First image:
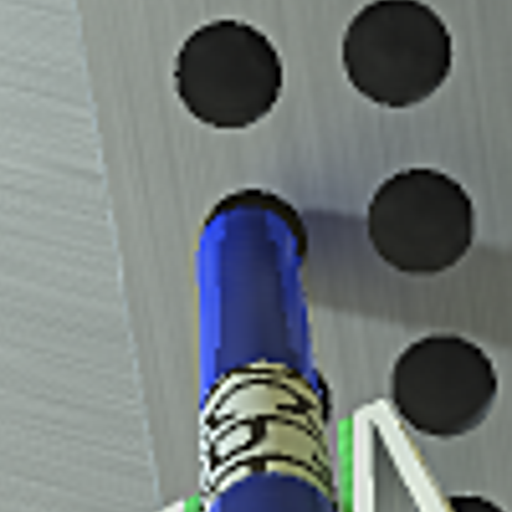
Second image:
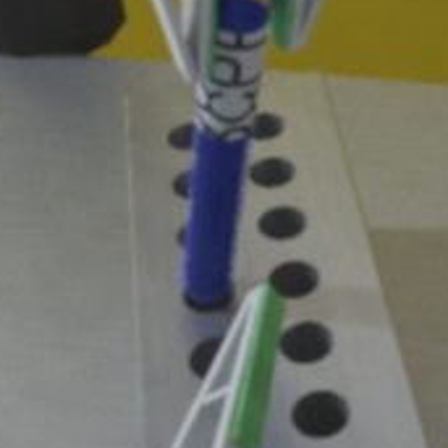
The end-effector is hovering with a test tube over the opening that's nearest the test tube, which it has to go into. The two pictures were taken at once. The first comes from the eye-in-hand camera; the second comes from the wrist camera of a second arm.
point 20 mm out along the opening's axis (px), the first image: [221, 281]
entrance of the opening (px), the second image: [209, 293]
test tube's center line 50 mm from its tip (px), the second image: [225, 113]
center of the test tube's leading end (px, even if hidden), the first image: [247, 252]
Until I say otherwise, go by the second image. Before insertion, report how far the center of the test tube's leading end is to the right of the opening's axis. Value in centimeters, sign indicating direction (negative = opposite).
-0.02
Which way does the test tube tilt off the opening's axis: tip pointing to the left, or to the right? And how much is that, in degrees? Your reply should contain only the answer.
left, 10°
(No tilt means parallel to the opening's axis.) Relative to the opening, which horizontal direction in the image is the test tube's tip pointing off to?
Left
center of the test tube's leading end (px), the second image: [206, 283]
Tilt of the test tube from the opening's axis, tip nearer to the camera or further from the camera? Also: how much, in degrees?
further, 8°
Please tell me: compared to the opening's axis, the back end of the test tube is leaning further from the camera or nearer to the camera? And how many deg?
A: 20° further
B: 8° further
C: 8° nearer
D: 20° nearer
C
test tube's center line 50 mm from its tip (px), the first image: [262, 425]
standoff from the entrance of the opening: 0.35 cm
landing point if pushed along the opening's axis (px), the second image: [208, 294]
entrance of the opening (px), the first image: [254, 242]
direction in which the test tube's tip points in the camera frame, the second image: [-0.21, 0.69, 0.69]
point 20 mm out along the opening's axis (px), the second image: [197, 225]
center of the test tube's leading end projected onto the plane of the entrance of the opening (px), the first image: [252, 245]
